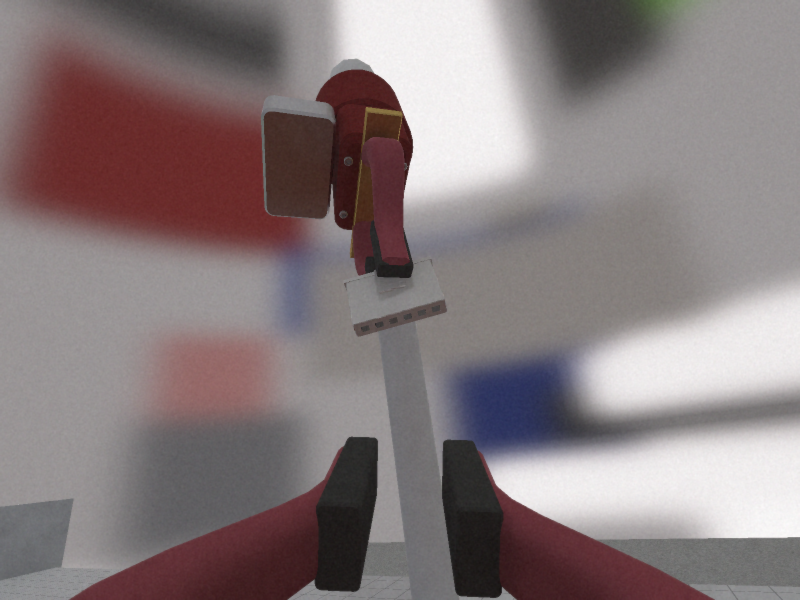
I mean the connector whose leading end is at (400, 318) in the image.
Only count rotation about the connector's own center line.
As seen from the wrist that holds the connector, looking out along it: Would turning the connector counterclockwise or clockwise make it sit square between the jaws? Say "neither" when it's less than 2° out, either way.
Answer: counterclockwise
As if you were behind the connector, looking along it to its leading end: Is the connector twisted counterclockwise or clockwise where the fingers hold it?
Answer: clockwise
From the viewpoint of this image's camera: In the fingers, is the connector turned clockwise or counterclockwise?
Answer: counterclockwise
